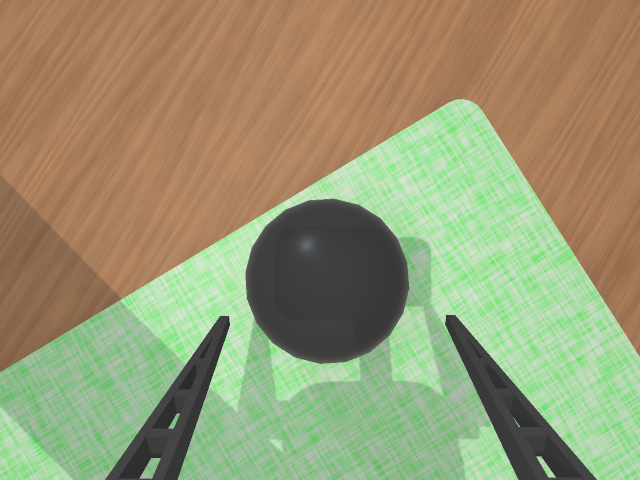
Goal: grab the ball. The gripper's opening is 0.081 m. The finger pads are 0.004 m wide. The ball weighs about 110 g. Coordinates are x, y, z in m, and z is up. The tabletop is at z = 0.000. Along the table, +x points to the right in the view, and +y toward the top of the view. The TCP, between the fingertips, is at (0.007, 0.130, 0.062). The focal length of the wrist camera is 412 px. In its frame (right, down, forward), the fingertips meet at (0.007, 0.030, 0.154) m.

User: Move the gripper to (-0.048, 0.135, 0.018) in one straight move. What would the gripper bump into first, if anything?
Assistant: The ball

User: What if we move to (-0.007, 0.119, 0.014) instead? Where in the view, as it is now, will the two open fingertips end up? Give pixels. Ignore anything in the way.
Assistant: (222, 329) and (388, 329)

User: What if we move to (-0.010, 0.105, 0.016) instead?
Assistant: (215, 360) and (383, 359)

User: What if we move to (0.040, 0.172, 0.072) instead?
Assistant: (318, 206) and (547, 205)

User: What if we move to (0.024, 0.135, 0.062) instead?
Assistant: (274, 307) and (490, 306)

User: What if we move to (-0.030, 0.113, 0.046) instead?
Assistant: (149, 358) and (345, 357)

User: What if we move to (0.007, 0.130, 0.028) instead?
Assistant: (245, 310) and (423, 309)
